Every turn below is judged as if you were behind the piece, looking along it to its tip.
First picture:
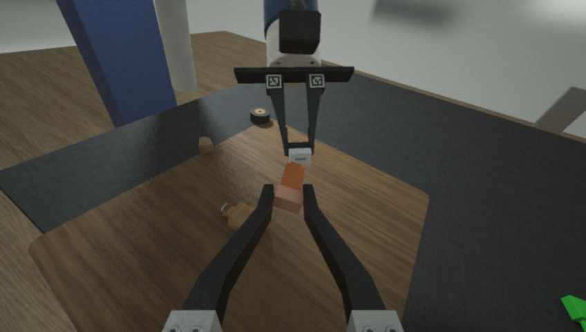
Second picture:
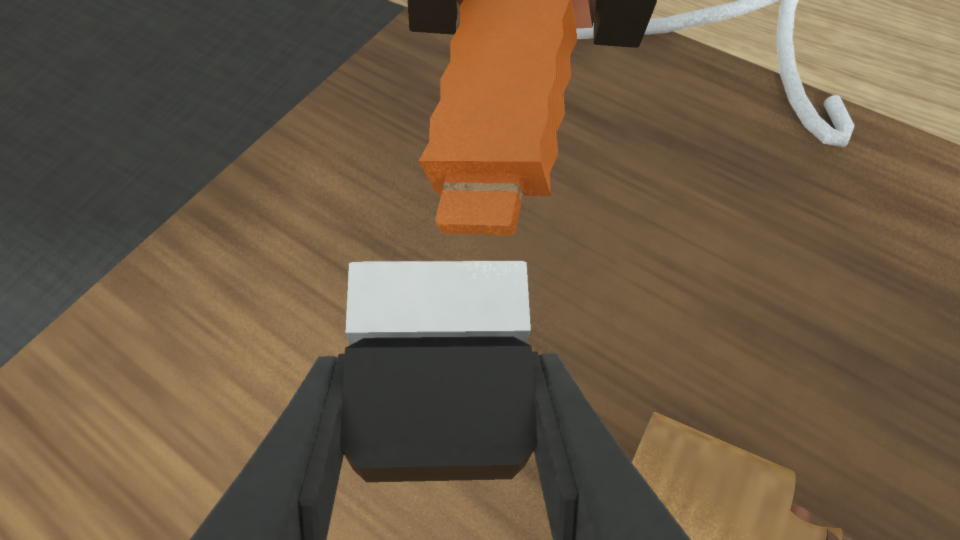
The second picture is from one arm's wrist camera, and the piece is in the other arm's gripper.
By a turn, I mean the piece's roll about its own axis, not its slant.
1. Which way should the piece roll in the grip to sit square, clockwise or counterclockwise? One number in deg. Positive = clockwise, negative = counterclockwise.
-18
